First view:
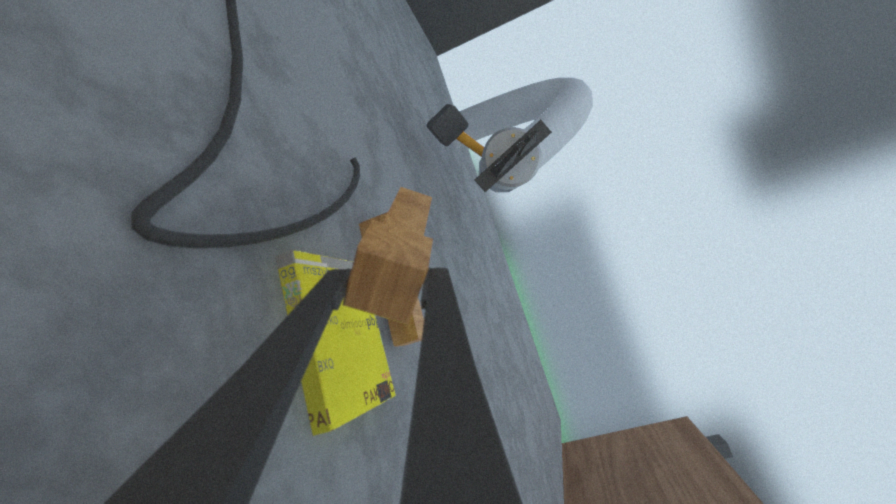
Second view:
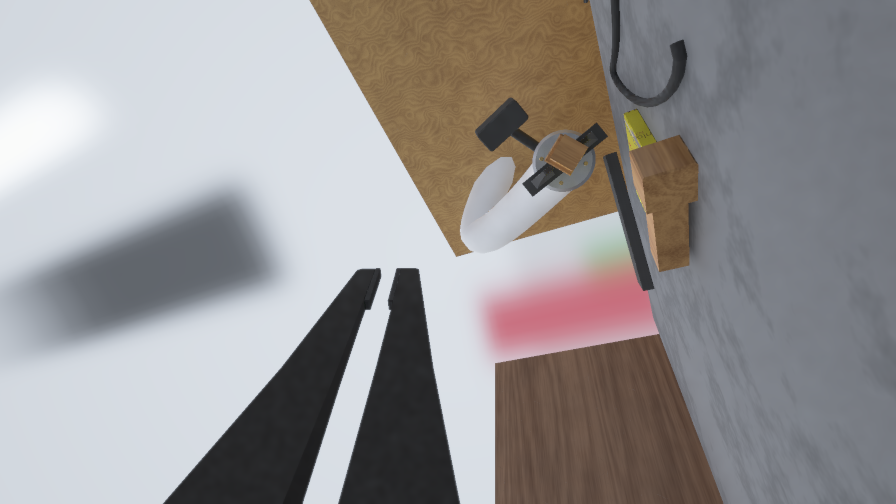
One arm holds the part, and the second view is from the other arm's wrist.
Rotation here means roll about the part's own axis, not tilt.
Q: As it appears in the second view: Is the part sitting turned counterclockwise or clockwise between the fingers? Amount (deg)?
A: 20° counterclockwise
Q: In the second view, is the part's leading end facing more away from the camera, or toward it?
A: toward
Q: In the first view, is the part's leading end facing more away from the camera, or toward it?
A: away
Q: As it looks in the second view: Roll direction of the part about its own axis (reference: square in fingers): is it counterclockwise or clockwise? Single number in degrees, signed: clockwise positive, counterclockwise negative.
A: -20
